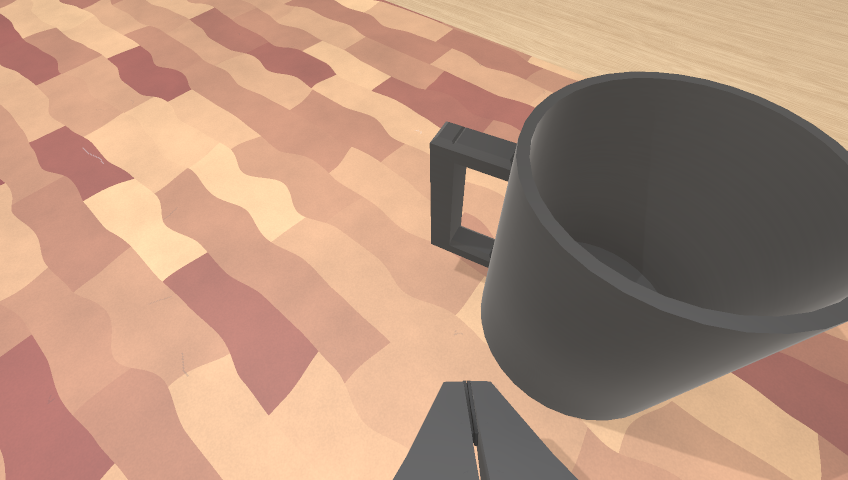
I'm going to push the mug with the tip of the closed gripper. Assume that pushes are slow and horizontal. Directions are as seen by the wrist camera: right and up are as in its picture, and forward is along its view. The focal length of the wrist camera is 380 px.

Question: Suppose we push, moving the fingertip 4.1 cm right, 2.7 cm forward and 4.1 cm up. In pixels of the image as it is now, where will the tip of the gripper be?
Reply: (570, 247)

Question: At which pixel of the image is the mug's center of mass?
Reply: (592, 268)

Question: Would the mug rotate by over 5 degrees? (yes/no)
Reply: yes

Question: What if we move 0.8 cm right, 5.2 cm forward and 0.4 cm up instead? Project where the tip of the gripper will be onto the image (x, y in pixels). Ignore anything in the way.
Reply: (470, 329)
